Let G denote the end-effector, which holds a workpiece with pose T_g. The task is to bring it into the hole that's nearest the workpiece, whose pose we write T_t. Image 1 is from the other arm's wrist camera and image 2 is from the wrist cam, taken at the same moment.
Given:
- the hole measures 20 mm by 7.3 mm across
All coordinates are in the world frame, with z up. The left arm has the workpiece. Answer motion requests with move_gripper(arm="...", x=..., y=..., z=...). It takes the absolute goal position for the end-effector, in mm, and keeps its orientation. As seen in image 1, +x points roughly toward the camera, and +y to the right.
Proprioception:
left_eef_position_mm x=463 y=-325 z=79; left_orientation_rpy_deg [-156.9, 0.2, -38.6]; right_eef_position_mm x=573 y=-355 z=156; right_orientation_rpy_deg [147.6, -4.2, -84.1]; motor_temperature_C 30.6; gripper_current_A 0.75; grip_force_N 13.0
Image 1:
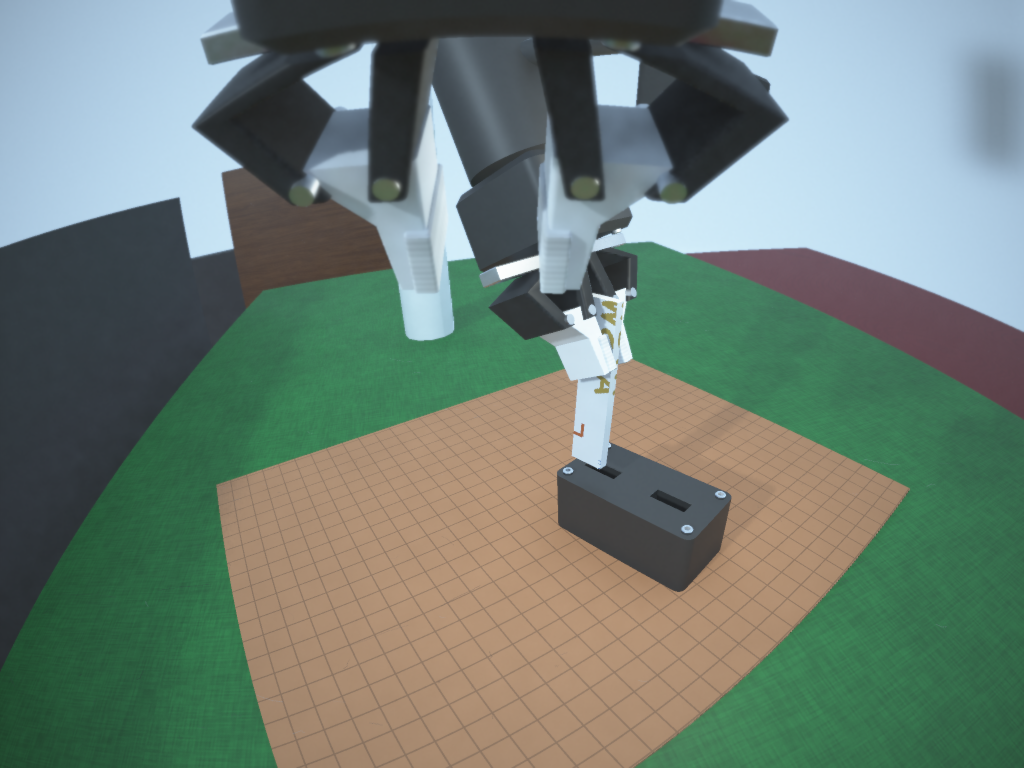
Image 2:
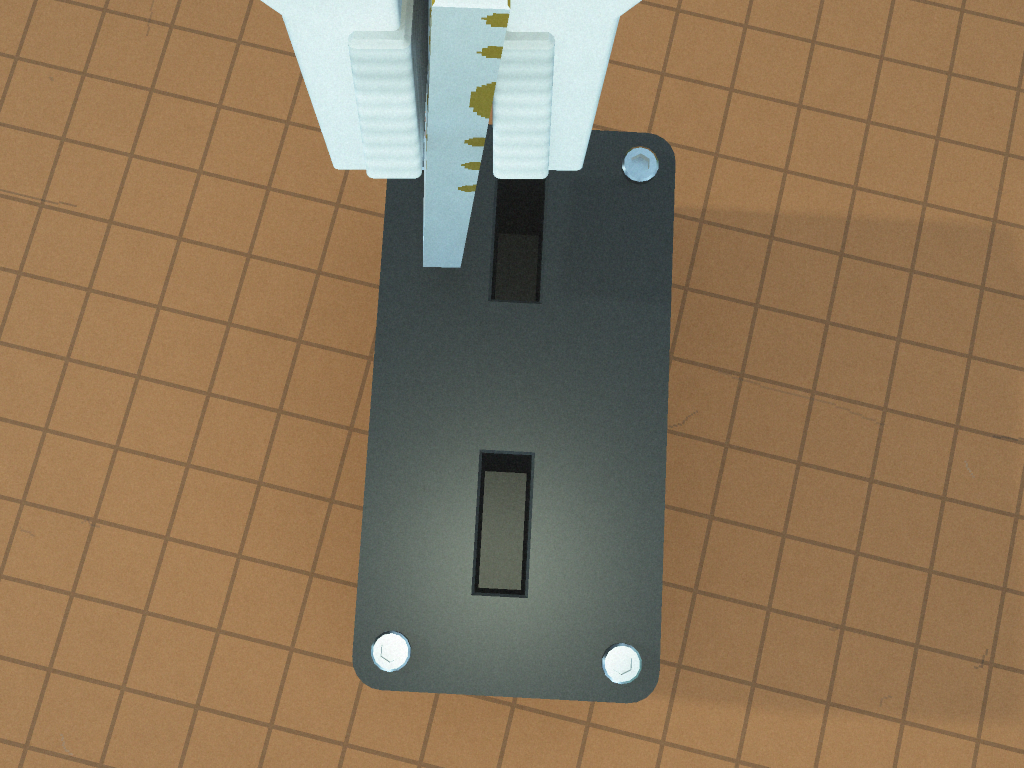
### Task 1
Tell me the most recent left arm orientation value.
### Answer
[-156.9, 0.2, -38.6]
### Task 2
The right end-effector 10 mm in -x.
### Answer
move_gripper(arm="right", x=563, y=-355, z=156)
